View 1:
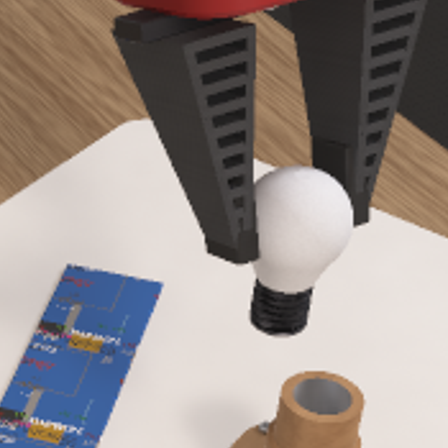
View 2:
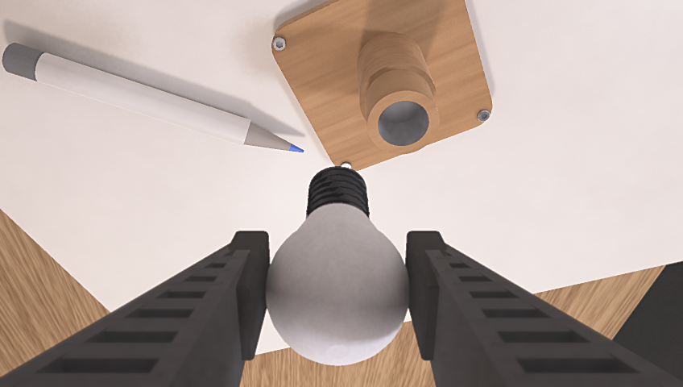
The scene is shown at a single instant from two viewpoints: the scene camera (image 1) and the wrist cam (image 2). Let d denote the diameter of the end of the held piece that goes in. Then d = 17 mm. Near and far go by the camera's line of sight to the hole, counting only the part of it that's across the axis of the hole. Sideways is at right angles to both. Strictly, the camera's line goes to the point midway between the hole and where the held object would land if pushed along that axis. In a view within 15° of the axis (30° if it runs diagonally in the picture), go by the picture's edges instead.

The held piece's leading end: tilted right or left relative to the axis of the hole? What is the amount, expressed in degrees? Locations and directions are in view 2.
0°
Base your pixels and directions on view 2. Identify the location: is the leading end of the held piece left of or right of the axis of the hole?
left
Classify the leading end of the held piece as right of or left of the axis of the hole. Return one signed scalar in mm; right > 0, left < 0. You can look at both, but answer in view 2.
-22.7
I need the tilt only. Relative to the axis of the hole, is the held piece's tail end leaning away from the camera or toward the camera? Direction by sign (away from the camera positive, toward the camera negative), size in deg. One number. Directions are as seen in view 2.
0
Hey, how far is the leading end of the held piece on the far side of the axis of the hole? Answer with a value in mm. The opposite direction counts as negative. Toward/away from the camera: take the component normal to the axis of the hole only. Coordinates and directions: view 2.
-4.0
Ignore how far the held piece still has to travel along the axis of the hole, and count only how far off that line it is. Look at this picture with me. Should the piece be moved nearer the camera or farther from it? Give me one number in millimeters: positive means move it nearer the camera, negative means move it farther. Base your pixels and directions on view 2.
-4.0 mm
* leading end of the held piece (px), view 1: (277, 320)
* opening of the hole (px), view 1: (322, 396)
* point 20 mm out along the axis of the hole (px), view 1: (332, 347)
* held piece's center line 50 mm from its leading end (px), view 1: (301, 181)
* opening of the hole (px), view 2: (403, 124)
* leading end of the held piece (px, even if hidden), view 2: (337, 188)
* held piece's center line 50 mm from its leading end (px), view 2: (337, 342)
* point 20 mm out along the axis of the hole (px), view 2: (410, 155)
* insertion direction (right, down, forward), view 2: [0.00, -0.61, 0.79]
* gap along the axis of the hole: 38.5 mm
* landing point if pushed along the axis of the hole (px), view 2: (337, 122)
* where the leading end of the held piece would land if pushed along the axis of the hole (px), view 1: (260, 417)
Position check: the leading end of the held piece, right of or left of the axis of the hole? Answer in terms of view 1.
left
